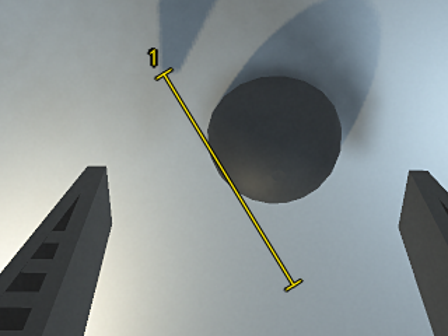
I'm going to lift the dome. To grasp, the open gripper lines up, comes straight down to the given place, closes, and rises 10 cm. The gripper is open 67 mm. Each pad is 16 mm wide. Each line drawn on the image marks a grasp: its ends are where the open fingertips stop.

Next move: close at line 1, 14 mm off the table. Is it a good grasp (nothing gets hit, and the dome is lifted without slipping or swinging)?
No.
